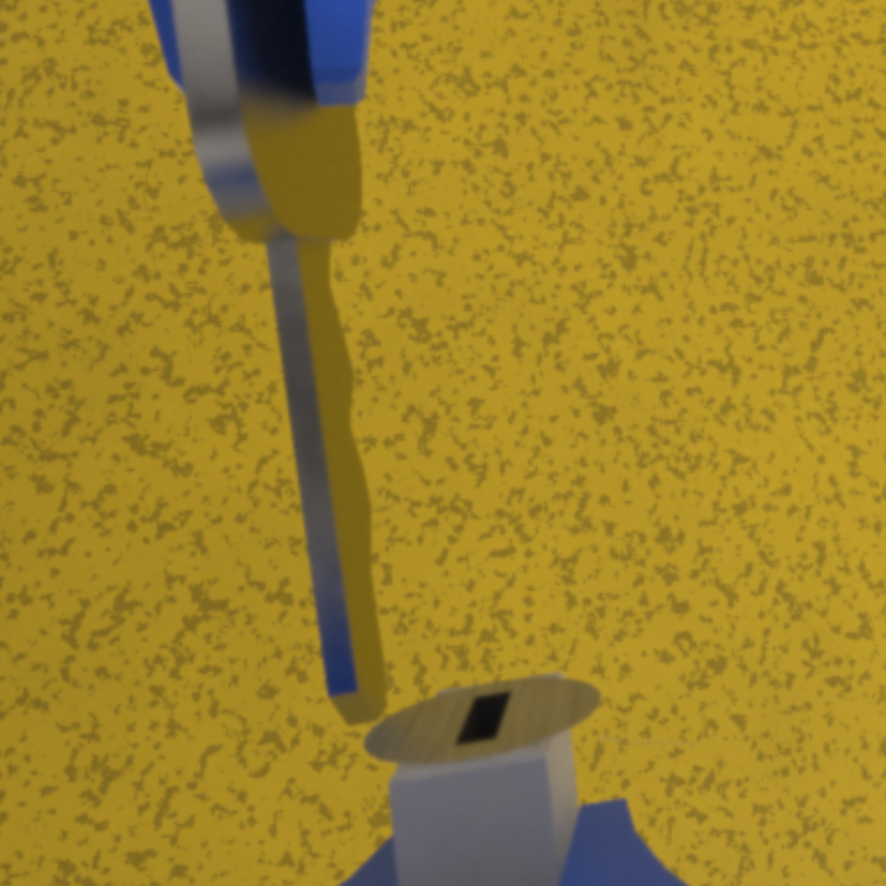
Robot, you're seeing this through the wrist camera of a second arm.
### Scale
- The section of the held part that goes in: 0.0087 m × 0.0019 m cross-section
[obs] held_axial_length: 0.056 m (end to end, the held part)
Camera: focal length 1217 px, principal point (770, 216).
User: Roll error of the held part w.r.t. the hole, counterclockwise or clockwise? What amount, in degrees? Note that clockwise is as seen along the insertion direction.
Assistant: clockwise, 2°
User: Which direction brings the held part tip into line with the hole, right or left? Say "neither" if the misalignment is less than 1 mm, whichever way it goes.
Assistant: right
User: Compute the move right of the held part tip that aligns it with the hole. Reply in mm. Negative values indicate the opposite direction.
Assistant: 7
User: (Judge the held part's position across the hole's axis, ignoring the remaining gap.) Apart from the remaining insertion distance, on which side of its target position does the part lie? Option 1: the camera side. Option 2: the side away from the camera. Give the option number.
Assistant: 2
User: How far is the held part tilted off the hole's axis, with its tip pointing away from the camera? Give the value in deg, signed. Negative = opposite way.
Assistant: 2
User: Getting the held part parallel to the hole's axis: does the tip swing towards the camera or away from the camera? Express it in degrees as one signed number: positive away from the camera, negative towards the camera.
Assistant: -2
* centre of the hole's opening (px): (485, 717)
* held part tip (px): (368, 716)
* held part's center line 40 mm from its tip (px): (284, 111)
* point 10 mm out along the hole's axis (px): (468, 558)
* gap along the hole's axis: 0 mm
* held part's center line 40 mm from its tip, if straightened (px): (308, 112)
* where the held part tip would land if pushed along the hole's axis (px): (368, 719)
